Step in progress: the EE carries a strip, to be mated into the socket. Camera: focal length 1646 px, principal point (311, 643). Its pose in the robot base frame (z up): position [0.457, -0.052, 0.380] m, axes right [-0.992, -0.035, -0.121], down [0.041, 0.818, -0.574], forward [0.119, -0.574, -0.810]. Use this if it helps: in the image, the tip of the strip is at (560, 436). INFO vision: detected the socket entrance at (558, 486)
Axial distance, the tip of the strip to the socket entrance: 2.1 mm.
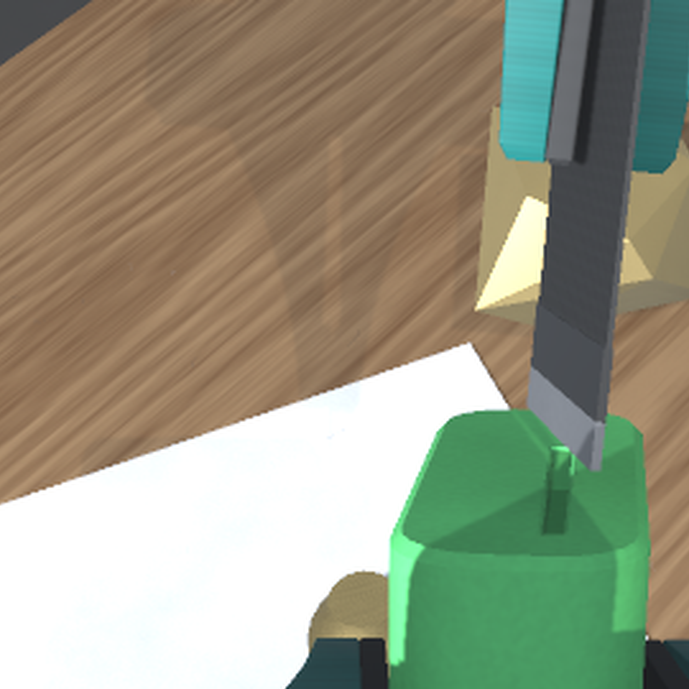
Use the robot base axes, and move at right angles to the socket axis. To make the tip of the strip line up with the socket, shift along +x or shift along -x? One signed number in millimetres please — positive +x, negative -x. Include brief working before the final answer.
Move right ≈ 0.0 mm, along [-1.00, 0.08, -0.02]
Move farther from the camera ≈ -9.7 mm, along [-0.05, -0.82, -0.57]
x: 0.0 × -1.0 + -9.7 × -0.05 = 0.5 mm
So: +0.5
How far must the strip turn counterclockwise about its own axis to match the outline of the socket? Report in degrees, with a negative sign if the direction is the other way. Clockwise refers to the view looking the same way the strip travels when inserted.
-14
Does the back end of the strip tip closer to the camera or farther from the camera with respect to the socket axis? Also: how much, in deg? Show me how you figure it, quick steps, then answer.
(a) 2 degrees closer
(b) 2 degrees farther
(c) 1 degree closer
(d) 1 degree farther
If it were straight, the strip would be seen about 77° from end-on
It's seen about 79° from end-on
Its back end leans 79 - 77 = 2° farther from the camera, so its leading end points closer to the camera
So: b
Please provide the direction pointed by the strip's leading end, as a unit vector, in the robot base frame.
[0.13, 0.59, -0.80]
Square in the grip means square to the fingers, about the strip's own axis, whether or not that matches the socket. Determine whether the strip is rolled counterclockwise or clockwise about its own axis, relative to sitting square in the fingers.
Counterclockwise
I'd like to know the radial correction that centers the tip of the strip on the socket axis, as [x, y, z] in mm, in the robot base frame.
[0.5, 7.9, 5.6]
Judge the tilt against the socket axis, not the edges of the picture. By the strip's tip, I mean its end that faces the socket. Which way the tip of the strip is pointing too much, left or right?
It points too much to the left.
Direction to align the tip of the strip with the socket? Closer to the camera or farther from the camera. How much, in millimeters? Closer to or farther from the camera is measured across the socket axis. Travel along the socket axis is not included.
9.7 mm closer
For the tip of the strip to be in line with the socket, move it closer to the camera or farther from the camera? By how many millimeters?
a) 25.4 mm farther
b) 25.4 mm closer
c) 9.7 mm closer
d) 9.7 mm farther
c
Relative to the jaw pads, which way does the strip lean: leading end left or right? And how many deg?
2 degrees right
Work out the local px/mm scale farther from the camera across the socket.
3.0
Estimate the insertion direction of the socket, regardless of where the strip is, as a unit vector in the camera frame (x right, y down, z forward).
[0.02, 0.94, 0.34]
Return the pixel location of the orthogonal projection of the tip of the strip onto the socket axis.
(559, 462)
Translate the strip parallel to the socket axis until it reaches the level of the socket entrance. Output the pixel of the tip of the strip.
(559, 459)
